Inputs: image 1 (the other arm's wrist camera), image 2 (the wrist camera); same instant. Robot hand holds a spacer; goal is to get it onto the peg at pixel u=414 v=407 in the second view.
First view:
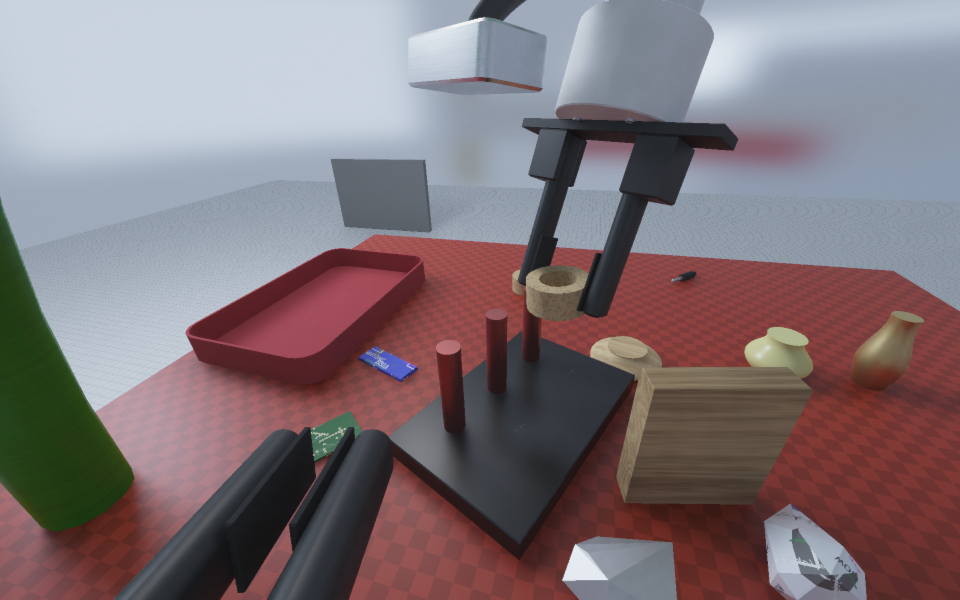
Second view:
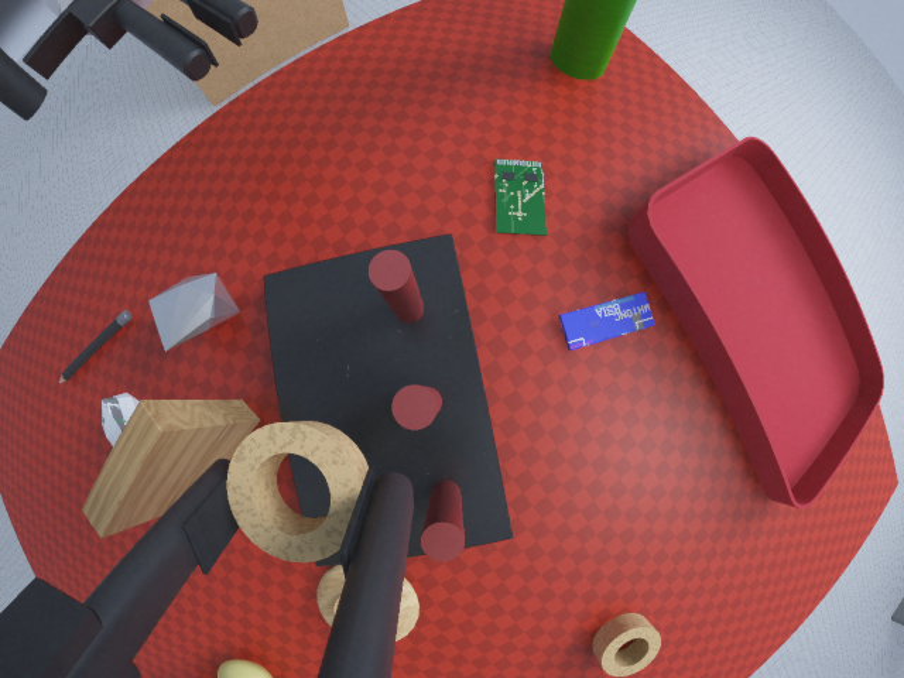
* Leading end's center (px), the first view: [557, 304]
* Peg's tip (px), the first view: [496, 314]
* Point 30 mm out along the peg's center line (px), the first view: [496, 274]
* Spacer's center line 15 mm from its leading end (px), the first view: [557, 284]
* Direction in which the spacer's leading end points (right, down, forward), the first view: [0.09, 0.87, 0.48]
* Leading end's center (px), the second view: [310, 483]
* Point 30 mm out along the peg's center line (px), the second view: [403, 412]
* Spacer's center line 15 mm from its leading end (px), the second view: [294, 492]
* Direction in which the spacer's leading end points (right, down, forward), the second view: [-0.05, 0.18, 0.98]
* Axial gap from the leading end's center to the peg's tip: 11.6 mm
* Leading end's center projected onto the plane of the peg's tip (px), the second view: [321, 475]
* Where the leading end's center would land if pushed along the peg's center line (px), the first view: [556, 320]

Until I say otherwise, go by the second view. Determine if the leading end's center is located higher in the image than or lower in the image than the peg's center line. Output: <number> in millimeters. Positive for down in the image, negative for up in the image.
+24.6

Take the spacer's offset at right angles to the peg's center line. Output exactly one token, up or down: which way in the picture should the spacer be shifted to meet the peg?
up

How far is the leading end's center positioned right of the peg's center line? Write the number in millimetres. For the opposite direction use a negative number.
-32.2

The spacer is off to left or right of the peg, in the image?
Left

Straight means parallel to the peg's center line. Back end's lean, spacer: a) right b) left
a

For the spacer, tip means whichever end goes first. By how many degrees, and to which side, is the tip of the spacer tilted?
3° to the left

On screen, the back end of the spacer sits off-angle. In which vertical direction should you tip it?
Down

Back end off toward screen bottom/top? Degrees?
Toward screen top, 3°
